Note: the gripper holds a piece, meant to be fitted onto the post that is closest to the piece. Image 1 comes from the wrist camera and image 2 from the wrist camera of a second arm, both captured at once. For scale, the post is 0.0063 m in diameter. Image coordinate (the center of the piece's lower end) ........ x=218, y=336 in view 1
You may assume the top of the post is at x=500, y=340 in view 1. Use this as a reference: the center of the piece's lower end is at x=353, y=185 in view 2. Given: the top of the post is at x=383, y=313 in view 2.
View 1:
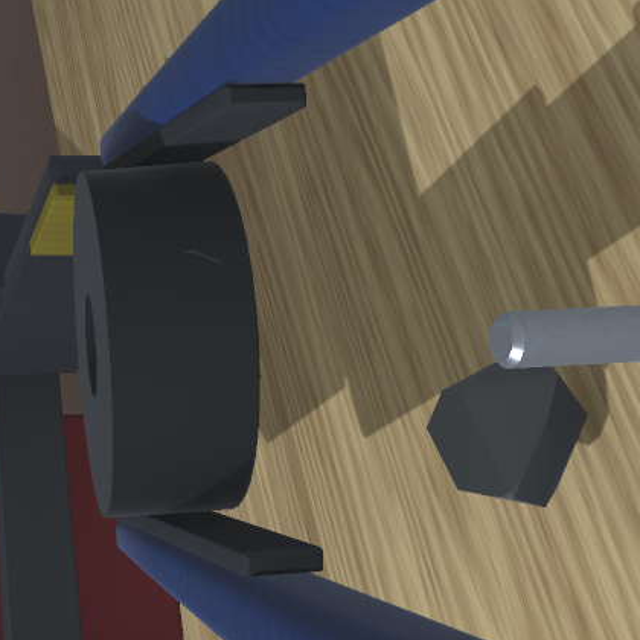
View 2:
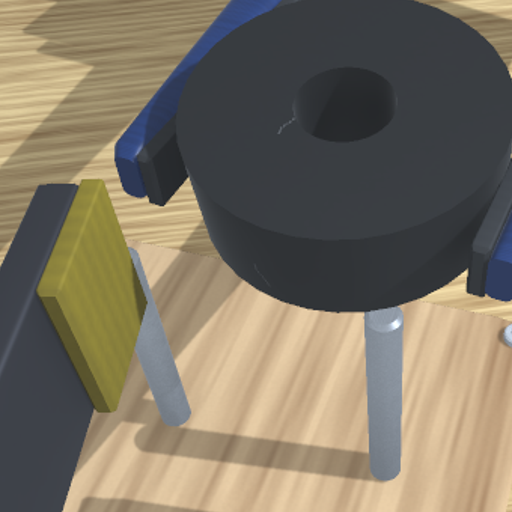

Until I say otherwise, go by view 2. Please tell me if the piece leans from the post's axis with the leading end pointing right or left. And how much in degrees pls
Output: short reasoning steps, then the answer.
Leading end at x=353, y=185
10 mm back along its center line: x=347, y=130
If it were straight, that would be at x=350, y=123
The difference has a component of 2.7 px left
At about 8.37 px/mm, that's 2.7 / 8.37 = 0.3 mm
Its rear end leans asin(0.3 / 10) = 2° that way, so its leading end points right
So: 2 deg right
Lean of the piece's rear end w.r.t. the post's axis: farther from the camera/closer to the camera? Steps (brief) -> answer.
If it were straight, the piece would be seen about 48° from end-on
It's seen about 41° from end-on
Its rear end leans 48 - 41 = 7° closer to the camera, so its leading end points farther from the camera
So: closer
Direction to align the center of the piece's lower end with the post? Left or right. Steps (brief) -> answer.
Leading end at x=353, y=185, post at x=383, y=313
Gap along the axis ≈ 30.2 mm
Pushed straight on, it lands at x=359, y=331
Its miss has a component of 24.2 px left
Scale that way ≈ 6.33 px/mm
Offset = 24.2 / 6.33 = 3.8 mm
So: right
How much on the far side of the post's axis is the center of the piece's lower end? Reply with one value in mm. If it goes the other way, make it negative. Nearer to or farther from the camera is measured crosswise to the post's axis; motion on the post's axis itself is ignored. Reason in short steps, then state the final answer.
View 2: leading end at x=353, y=185, post at x=383, y=313
View 1: leading end at x=218, y=336, post at x=500, y=340
Let g be the gap along the axis, d the offset away from view 2's camera, and s the offset to the right in view 2
s ≈ -3.8 mm
In view 2 it looks 16.5 mm out along the axis: 0.64 g + 0.77 d + 0.02 s = 16.5
In view 1 it looks 28.4 mm out along the axis: 0.86 g - 0.47 d - 0.2 s = 28.4
Solving: g = 30.2 mm, d = -3.6 mm
So: -3.6
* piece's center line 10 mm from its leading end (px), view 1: x=129, y=342
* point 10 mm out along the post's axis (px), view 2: x=383, y=271
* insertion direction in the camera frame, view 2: [0.02, 0.64, 0.77]
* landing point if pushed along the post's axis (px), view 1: x=476, y=323
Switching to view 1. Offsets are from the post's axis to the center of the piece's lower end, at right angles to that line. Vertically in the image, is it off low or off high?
High
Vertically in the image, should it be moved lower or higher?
Lower
